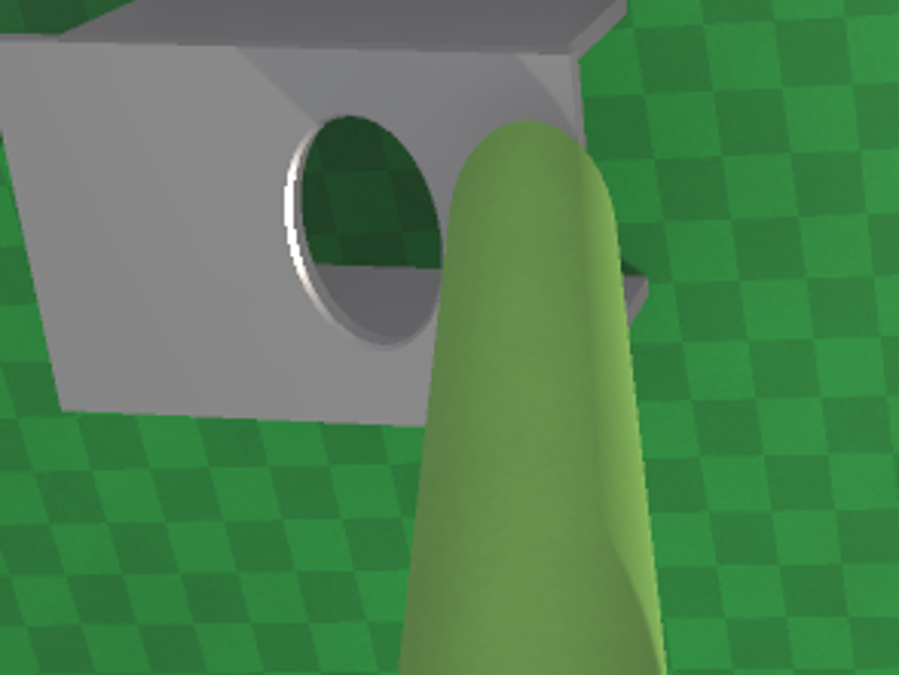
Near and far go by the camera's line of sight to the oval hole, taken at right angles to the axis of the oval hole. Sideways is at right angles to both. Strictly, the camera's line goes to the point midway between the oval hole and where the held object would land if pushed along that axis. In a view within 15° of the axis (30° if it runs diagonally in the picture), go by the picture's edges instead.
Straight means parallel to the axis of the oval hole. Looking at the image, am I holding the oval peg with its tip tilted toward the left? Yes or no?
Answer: Yes
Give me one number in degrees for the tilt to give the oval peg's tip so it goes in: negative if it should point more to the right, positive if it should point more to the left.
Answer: -18.0°
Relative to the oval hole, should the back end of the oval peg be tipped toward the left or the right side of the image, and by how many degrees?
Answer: Toward the left side, 18.0 degrees
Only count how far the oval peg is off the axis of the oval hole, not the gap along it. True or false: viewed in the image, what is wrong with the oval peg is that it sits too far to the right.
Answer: True
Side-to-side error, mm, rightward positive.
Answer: 14.5 mm
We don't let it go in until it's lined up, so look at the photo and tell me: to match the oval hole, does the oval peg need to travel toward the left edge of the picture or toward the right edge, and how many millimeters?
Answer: Toward the left edge, 14.5 mm
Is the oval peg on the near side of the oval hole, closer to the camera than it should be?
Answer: Yes
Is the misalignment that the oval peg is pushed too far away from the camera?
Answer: No
